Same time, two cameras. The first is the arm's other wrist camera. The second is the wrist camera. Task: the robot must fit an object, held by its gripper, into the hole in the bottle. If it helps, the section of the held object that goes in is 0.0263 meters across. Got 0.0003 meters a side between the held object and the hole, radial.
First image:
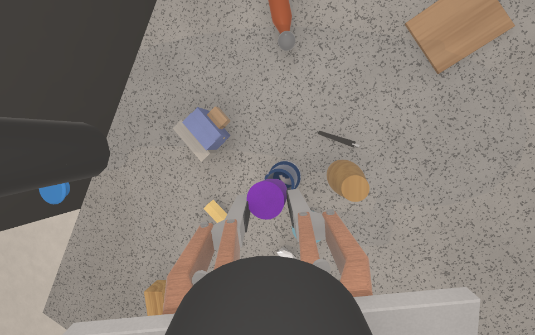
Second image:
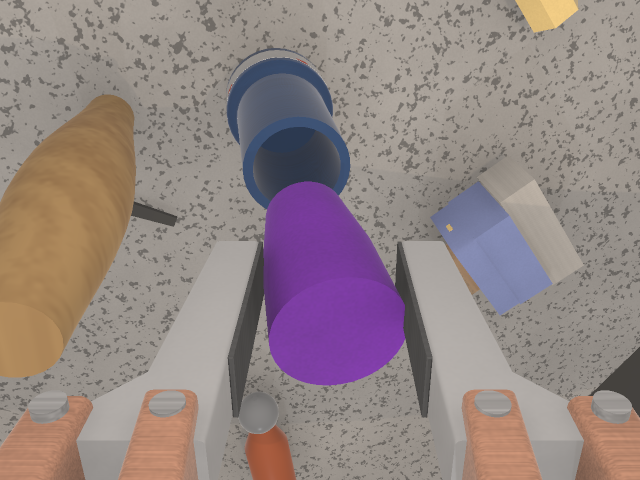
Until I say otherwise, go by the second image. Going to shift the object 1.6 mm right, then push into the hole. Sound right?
Not yet. Swing the object's rear end 2 deg closer to the camera, pivoting on its tip. Then make that move, and push it straight in.
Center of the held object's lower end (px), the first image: [275, 190]
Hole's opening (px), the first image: [278, 184]
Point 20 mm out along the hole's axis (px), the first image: [275, 188]
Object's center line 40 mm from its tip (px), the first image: [266, 199]
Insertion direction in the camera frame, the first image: [0.18, -0.09, 0.98]
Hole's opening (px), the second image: [297, 169]
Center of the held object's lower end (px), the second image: [305, 216]
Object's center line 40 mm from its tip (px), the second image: [334, 317]
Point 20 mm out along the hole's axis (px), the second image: [306, 198]
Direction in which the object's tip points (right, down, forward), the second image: [-0.19, -0.54, 0.82]
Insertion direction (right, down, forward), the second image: [-0.17, -0.51, 0.84]
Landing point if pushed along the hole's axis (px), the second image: [291, 169]
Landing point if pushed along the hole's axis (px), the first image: [280, 184]
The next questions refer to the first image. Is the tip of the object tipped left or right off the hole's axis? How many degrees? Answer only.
Right, 1 deg
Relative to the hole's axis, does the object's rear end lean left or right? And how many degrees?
Left, 1 deg
